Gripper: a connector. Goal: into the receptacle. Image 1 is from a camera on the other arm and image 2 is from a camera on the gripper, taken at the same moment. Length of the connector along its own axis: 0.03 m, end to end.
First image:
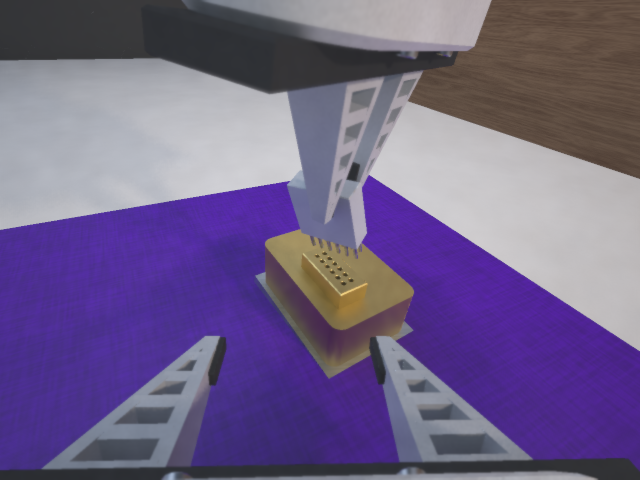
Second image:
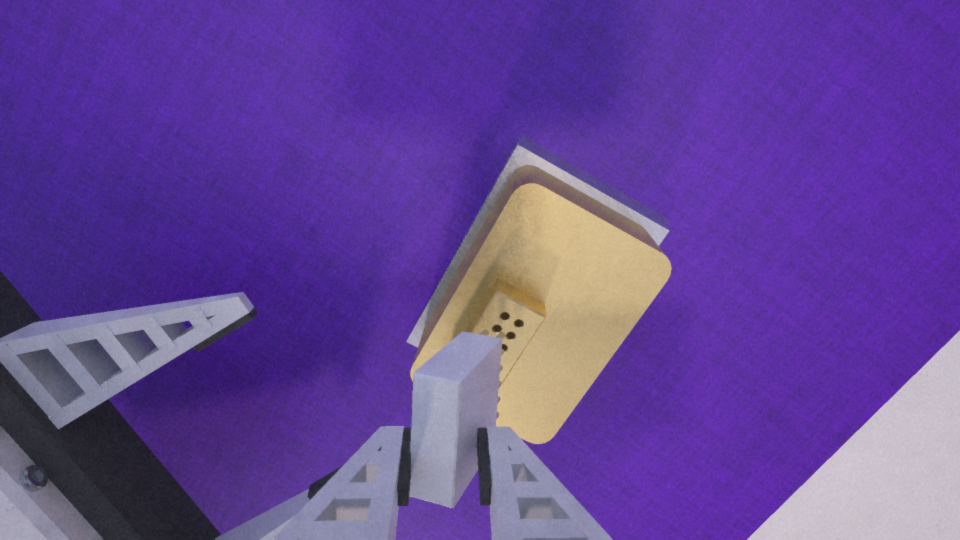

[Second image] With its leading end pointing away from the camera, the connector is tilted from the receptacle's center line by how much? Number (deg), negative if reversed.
+8
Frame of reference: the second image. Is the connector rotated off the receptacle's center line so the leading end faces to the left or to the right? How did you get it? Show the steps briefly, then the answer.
Leading end at (491, 373)
30 mm back along its center line: (433, 441)
If it were straight, that would be at (485, 472)
The difference has a component of 53.4 px to the left
At about 6.28 px/mm, that's 53.4 / 6.28 = 8.5 mm
Its rear end leans asin(8.5 / 30) = 16° that way, so its leading end points to the right
Answer: Right
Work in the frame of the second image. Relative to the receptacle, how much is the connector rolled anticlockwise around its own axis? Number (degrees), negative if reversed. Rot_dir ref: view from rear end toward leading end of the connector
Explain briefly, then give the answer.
Across its leading end, its midline runs from (479, 371) to (502, 376)
Matched to the receptacle, that would run from (481, 366) to (500, 380)
So it's rolled about 27° anticlockwise
Answer: +27
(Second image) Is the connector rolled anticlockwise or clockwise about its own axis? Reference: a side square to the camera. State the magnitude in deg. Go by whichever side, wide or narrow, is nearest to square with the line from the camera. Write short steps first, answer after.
Across its leading end, its midline runs from (479, 371) to (502, 376)
Square to the camera, that would run from (482, 365) to (500, 381)
So it's rolled about 33° anticlockwise
Answer: Anticlockwise, 33°
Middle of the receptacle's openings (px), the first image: (333, 267)
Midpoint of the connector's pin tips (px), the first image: (336, 247)
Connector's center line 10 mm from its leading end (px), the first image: (332, 228)
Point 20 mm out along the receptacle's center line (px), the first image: (340, 224)
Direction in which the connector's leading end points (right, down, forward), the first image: [0.17, 0.66, 0.73]
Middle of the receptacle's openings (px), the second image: (492, 350)
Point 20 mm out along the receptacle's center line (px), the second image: (489, 401)
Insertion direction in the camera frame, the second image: [0.05, -0.35, 0.94]
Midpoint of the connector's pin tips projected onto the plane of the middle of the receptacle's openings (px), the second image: (492, 350)
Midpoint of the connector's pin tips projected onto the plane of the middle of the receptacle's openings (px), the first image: (333, 267)
